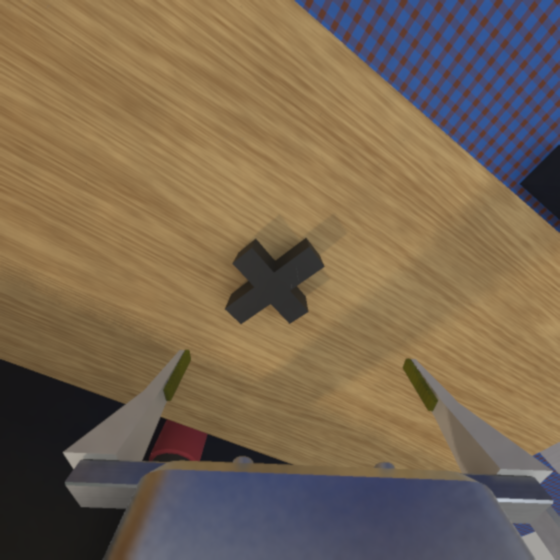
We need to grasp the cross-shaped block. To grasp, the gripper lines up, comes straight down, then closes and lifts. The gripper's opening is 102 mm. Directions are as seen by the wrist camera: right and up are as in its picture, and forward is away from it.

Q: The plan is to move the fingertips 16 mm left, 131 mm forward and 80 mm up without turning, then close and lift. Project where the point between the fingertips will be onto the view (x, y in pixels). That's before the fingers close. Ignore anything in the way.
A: (272, 239)

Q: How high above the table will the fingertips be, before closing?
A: 15 mm

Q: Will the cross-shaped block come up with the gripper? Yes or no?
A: No

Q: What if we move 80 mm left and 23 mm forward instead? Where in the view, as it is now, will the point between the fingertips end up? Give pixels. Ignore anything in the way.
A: (156, 344)

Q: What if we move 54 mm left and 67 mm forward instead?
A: (220, 328)

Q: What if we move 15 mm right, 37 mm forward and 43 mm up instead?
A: (316, 271)

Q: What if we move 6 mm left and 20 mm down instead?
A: (285, 399)
